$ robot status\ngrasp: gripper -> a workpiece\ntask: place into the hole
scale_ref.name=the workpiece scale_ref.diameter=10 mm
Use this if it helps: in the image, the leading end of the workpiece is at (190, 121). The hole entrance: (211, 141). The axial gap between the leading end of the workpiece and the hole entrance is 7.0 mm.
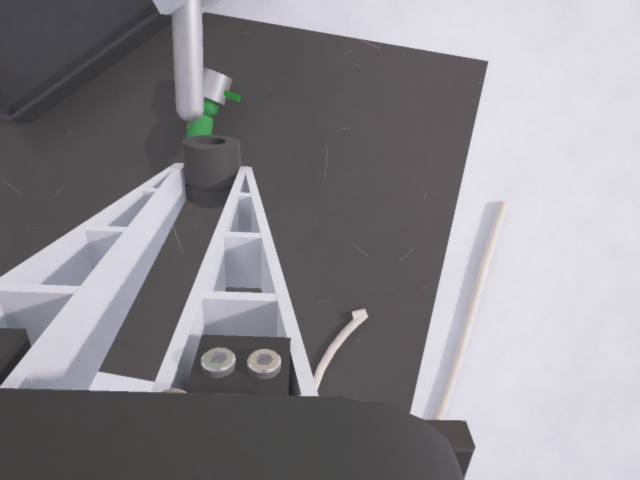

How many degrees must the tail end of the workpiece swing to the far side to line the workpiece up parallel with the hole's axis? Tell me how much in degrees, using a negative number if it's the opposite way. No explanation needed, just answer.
-2
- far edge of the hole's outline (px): (211, 137)
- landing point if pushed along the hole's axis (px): (191, 140)
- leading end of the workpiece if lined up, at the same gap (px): (210, 122)
